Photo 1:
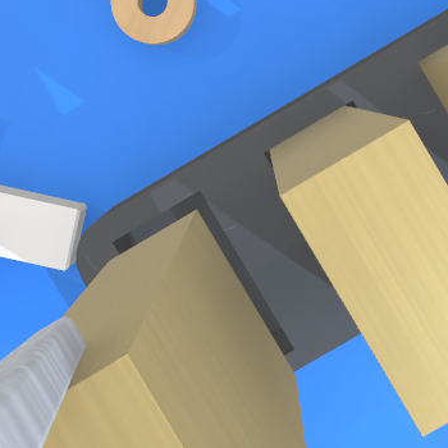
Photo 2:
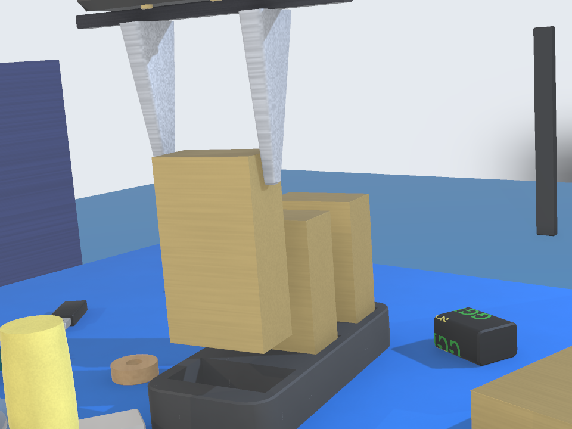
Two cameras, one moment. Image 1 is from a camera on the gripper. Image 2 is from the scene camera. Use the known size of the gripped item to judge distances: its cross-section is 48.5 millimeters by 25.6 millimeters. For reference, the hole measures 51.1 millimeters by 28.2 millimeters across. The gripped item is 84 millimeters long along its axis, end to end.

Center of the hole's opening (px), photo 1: (203, 295)
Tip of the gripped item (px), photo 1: (202, 318)
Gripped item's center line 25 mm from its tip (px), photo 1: (192, 362)
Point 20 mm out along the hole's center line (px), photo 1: (196, 323)
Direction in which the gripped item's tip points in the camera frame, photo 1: [0.02, -0.03, 1.00]
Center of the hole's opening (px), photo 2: (231, 374)
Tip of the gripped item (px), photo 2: (231, 338)
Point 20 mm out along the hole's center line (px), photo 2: (227, 331)
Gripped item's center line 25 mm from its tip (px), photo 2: (226, 284)
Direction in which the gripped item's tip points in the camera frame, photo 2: [0.07, 0.98, 0.18]
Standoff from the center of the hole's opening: 16.3 mm
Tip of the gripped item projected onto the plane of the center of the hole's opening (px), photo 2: (233, 373)
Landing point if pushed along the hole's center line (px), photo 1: (207, 296)
